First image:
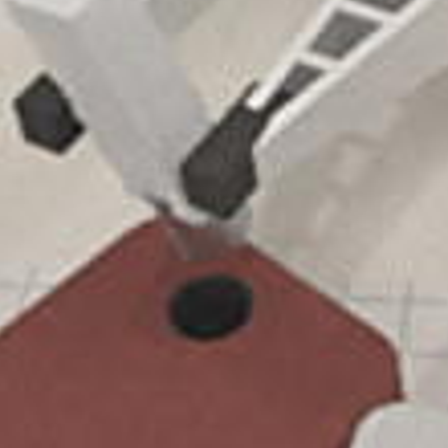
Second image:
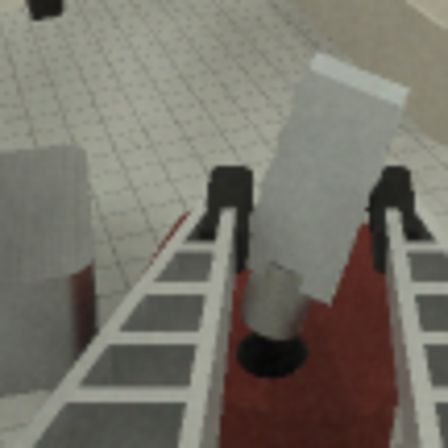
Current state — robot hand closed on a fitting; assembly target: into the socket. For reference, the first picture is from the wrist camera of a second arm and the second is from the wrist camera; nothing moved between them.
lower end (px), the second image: (270, 317)
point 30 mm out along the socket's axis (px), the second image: (271, 219)
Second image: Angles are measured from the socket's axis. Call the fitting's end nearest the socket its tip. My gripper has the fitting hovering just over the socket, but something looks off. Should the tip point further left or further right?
Further right.
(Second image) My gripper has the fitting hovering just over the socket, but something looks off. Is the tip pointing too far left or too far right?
Too far left.
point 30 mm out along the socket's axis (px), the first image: (180, 181)
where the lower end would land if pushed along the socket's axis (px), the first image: (229, 284)
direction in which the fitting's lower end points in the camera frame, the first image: [0.35, 0.72, 0.60]
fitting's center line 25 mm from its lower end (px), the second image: (312, 203)
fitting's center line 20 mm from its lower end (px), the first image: (161, 144)
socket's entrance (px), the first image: (210, 306)
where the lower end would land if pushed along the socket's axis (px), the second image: (270, 371)
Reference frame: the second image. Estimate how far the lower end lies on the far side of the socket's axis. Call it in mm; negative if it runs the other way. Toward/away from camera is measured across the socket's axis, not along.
-5.4
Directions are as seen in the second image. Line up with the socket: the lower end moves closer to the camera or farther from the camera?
farther
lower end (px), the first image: (218, 234)
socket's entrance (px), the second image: (272, 352)
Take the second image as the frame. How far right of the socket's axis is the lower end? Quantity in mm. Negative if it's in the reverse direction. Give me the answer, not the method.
-0.3
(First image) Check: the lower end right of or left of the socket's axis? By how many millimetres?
3.8 mm right
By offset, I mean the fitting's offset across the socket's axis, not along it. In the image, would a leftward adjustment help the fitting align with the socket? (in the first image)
Yes
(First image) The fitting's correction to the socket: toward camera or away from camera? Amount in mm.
Toward camera, 3.8 mm.
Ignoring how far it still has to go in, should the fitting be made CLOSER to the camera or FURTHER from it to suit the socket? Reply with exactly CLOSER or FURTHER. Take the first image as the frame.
CLOSER
